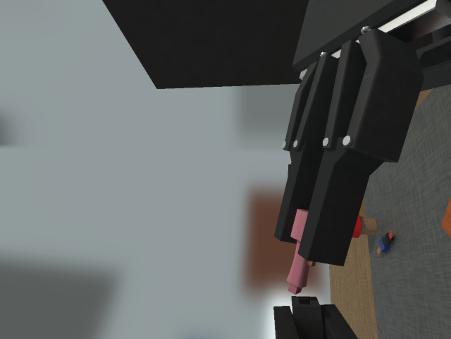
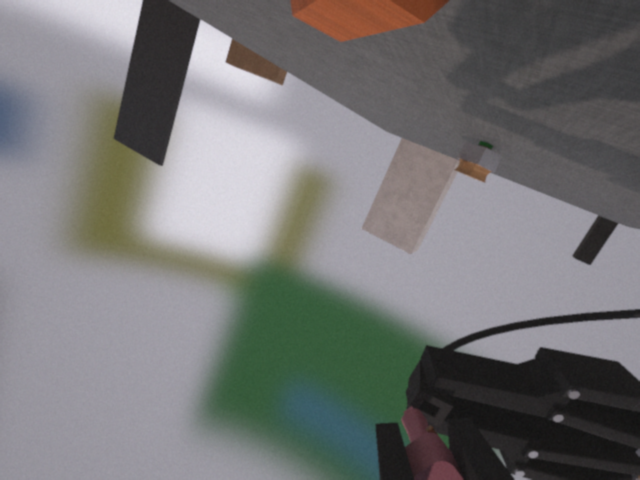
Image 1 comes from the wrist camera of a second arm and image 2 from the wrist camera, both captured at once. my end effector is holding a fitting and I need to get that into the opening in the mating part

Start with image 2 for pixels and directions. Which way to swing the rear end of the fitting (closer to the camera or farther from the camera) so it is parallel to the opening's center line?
Farther

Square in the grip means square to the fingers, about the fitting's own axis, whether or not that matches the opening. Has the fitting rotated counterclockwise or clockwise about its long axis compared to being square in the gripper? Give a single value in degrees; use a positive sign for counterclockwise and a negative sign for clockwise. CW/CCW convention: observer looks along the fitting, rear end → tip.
32

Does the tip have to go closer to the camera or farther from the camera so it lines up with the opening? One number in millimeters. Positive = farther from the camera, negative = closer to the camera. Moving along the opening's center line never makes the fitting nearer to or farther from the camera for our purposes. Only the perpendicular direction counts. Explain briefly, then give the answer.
Image 2: tip at (412, 414), opening at (429, 408)
Image 1: tip at (294, 291), opening at (305, 301)
Let g be the gap along the axis, d the offset away from image 2's camera, and s the offset to the right in image 2
s ≈ -7.9 mm
In image 2 it looks 3.4 mm out along the axis: 0.66 g + 0.75 d + 0.02 s = 3.4
In image 1 it looks 4.7 mm out along the axis: 0.95 g - 0.15 d - 0.26 s = 4.7
Solving: g = 3.1 mm, d = 2.0 mm
=> -2.0

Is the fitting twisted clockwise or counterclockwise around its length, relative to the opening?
Clockwise

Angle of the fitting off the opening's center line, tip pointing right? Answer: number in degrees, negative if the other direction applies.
-13

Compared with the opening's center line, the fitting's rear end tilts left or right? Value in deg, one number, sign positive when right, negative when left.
13
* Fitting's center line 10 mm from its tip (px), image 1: (298, 275)
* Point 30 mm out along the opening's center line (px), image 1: (300, 245)
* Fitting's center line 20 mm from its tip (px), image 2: (421, 440)
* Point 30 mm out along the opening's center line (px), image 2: (430, 463)
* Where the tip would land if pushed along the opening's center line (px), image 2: (412, 410)
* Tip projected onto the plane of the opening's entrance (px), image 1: (294, 297)

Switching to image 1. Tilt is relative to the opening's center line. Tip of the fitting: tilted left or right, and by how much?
Left by 18°
